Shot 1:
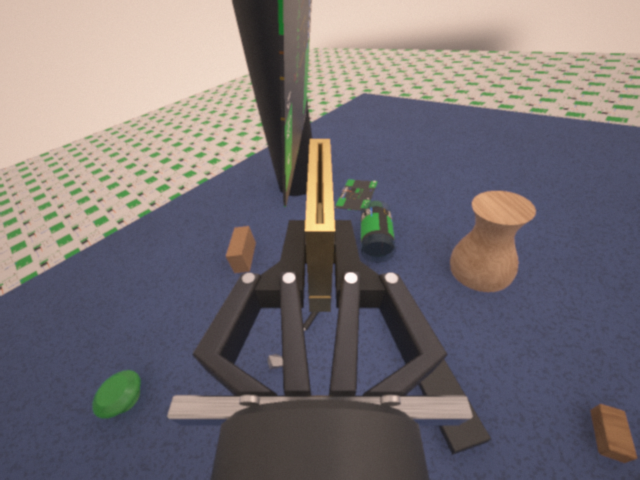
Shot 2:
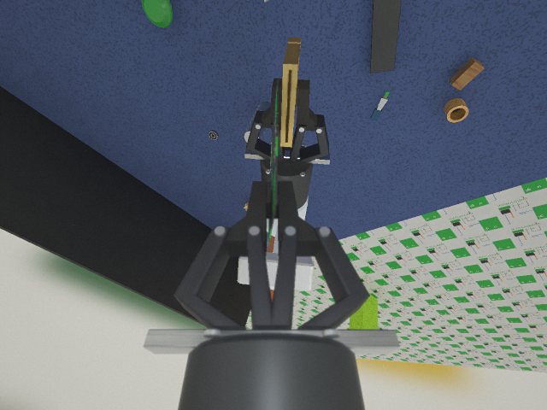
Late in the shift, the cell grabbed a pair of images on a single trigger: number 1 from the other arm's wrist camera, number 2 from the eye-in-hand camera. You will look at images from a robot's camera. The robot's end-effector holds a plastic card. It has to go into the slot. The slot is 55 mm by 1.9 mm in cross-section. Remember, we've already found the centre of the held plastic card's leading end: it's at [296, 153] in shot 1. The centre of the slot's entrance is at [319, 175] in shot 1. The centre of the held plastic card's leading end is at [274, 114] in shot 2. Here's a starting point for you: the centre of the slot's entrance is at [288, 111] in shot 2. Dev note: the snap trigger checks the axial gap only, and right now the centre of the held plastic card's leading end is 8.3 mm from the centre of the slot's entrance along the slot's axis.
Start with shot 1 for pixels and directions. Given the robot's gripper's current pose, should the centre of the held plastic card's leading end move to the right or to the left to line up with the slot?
right
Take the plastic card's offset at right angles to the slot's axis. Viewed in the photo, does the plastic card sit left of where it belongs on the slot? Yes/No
Yes
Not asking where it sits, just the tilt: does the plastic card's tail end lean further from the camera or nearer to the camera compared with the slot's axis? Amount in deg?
10.0° nearer
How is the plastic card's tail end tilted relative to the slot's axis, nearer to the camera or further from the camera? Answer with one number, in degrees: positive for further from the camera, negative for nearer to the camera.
-10.0
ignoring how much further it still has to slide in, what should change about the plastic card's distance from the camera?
make it closer
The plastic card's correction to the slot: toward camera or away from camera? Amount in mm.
Toward camera, 3 mm.
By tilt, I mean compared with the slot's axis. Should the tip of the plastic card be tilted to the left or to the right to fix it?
The tip should be tilted to the right.
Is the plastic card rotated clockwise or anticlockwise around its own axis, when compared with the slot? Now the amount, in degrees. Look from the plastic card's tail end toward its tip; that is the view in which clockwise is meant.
4.7° clockwise
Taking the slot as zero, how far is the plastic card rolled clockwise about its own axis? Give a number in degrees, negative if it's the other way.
4.7
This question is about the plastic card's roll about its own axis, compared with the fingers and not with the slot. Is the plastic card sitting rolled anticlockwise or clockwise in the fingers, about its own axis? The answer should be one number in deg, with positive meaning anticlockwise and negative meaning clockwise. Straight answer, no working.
-4.0
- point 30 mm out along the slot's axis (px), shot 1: [319, 92]
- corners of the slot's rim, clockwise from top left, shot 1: [317, 142], [322, 142], [322, 221], [317, 221]
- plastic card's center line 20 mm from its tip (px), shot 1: [297, 101]
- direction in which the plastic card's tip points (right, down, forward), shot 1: [-0.09, 0.57, 0.81]
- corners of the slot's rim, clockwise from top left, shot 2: [288, 71], [291, 71], [287, 142], [285, 142]
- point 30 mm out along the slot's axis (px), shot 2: [284, 136]
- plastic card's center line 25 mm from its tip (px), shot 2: [273, 141]
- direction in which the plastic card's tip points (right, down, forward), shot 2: [0.02, -0.87, 0.49]
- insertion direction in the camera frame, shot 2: [0.11, -0.77, 0.62]
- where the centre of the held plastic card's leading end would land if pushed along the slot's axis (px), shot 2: [275, 107]
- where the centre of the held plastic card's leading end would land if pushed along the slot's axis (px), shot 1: [297, 172]
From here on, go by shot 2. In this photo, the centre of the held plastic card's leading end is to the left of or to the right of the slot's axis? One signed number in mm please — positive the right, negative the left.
-9
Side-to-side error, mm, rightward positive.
-9 mm
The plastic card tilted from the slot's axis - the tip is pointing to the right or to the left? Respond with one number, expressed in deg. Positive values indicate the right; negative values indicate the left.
-6.1
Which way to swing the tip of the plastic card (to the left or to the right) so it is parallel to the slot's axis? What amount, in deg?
6.1° right
